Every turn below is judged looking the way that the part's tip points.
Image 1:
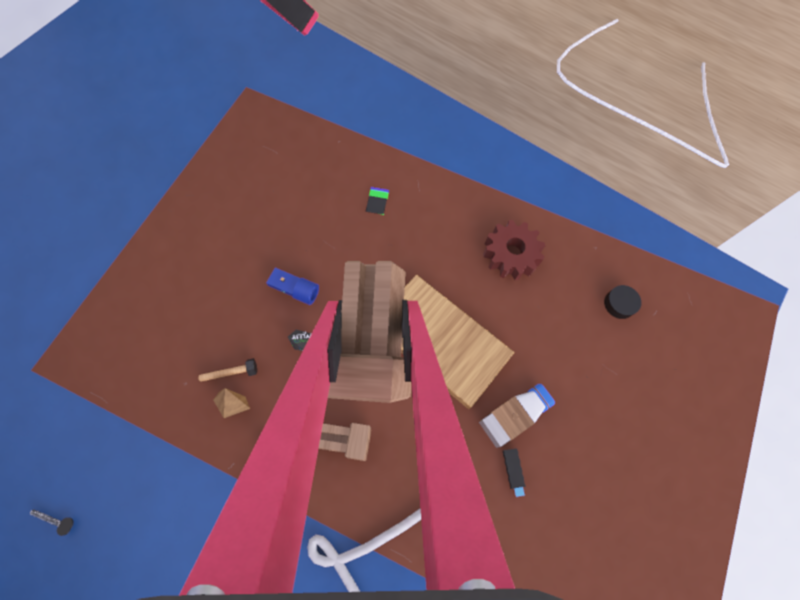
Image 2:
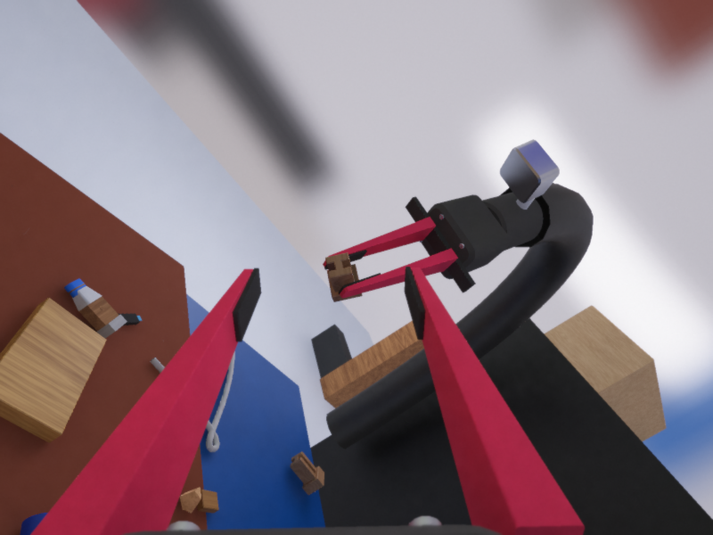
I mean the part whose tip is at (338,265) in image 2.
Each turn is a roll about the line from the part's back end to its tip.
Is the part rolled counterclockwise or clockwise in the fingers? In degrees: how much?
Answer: 17.5° counterclockwise
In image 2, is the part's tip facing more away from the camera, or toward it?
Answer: toward
